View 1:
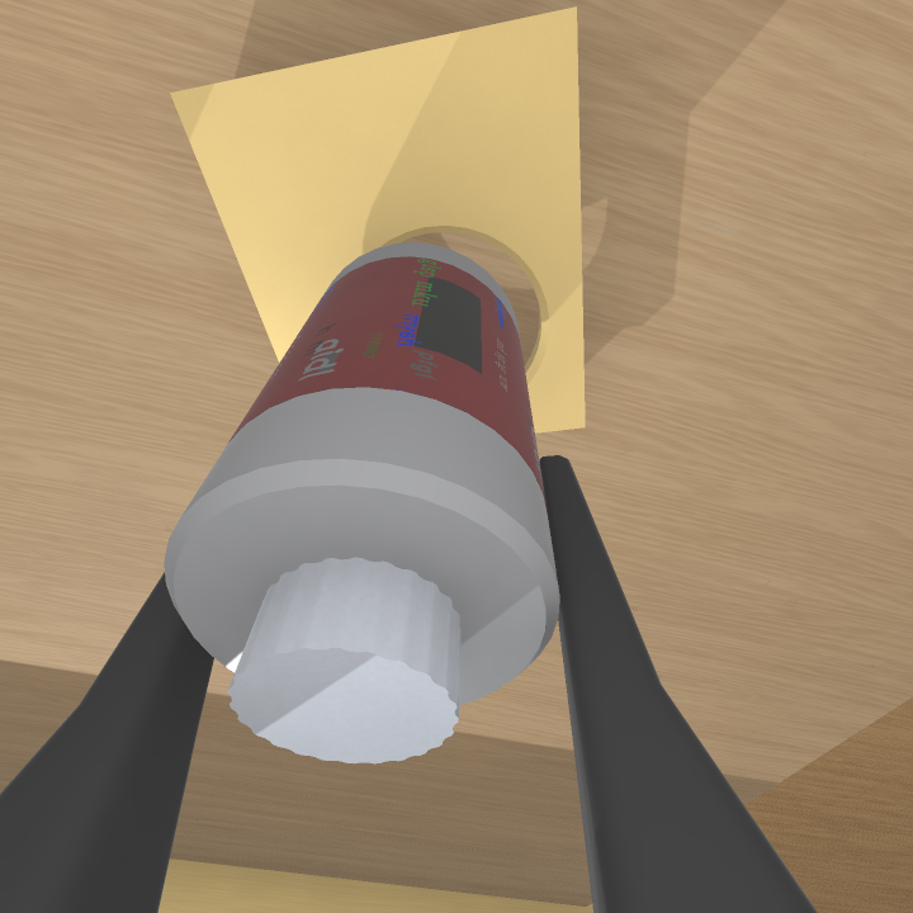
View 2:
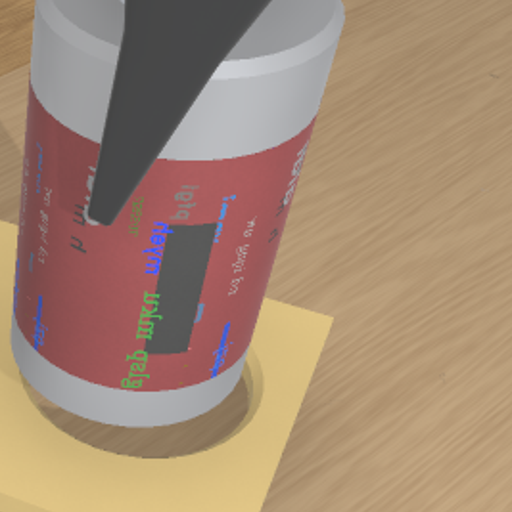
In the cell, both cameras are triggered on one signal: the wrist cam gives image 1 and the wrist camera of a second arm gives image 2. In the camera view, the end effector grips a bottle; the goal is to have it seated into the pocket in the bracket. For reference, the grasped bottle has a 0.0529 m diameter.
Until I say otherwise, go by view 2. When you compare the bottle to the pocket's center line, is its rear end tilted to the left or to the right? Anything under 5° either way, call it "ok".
ok

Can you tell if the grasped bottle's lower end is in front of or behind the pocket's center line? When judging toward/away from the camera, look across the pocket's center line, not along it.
In front

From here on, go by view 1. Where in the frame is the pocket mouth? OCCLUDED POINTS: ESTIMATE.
(445, 334)

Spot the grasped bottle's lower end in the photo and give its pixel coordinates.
(418, 344)

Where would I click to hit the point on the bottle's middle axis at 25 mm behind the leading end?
(409, 392)

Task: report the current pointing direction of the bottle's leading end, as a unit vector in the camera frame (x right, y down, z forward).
[0.03, -0.60, 0.80]

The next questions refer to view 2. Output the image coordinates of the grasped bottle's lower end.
(125, 348)

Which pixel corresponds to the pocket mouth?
(139, 367)

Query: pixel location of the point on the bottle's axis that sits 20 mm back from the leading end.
(137, 281)

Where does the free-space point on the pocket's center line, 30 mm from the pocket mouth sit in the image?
(158, 270)

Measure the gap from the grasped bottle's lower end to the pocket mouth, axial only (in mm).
10.4

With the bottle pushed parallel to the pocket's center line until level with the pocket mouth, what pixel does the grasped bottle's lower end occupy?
(119, 380)

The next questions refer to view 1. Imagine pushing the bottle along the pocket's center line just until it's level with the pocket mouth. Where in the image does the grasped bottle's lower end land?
(421, 328)

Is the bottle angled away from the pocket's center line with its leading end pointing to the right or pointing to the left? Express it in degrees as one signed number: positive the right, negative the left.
0
